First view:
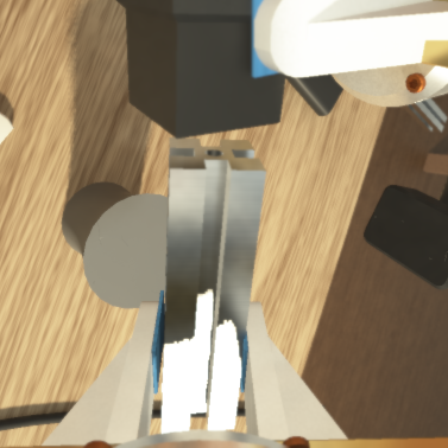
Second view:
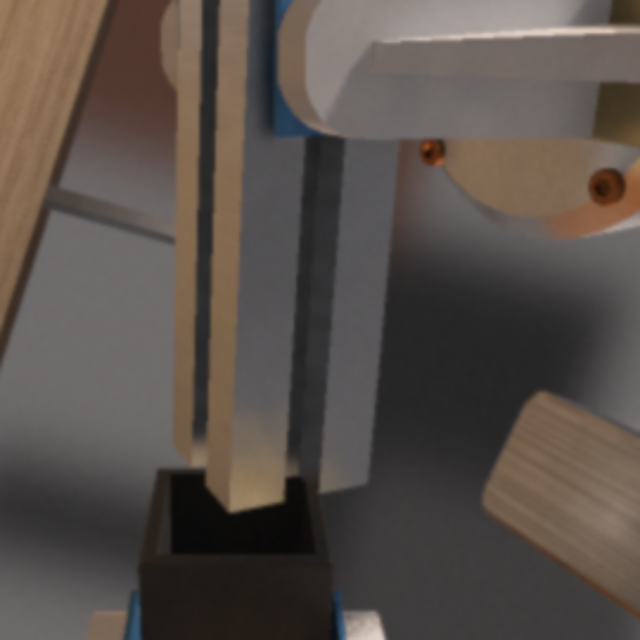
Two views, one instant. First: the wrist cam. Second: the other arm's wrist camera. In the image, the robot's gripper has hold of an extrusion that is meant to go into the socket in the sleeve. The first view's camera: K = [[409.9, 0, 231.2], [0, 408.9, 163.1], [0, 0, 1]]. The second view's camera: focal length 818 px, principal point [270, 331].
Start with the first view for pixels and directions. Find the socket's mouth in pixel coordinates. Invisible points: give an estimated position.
[202, 113]

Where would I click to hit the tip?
[214, 152]

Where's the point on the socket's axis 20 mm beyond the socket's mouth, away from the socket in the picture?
[199, 191]

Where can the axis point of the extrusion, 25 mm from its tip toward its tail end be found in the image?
[207, 246]

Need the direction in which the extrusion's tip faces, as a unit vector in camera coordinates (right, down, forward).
[0.08, -0.93, -0.37]

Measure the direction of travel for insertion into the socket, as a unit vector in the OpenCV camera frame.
[0.06, -0.91, -0.41]

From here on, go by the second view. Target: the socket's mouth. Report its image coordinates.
[236, 511]

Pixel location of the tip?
[266, 463]

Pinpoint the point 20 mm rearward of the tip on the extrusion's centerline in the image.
[273, 324]

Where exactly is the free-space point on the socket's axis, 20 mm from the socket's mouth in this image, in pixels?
[238, 381]

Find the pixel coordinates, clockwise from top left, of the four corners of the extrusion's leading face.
[172, 445], [296, 425], [367, 483], [229, 512]

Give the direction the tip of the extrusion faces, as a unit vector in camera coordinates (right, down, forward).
[-0.05, 0.95, 0.30]

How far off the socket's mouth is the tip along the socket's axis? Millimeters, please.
8.3 mm

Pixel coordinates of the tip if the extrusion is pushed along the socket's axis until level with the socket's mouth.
[265, 515]

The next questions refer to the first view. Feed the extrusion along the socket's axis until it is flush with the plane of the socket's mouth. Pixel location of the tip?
[215, 118]

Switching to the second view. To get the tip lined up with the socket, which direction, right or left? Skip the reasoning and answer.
Left

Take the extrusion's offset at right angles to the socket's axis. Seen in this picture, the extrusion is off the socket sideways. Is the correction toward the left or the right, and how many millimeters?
Toward the left, 4.0 mm

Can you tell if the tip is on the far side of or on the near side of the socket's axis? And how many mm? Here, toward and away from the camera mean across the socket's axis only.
1.1 mm to the near side

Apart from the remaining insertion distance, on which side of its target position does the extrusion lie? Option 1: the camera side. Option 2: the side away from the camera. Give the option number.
1

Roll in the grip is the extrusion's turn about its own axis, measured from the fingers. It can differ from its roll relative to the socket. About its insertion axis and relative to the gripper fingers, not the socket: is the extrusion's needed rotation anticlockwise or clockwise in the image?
anticlockwise

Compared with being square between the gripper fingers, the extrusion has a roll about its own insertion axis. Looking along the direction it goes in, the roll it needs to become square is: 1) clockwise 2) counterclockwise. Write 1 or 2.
2

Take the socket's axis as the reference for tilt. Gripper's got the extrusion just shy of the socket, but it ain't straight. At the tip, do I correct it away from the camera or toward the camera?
Away

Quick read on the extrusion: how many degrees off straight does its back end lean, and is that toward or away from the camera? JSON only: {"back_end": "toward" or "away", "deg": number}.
{"back_end": "away", "deg": 2}

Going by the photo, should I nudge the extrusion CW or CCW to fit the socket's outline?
Nudge it 25° CW.

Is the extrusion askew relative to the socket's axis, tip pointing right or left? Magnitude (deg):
1° left

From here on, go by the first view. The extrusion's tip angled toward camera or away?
away

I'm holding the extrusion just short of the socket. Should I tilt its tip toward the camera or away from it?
Toward the camera.
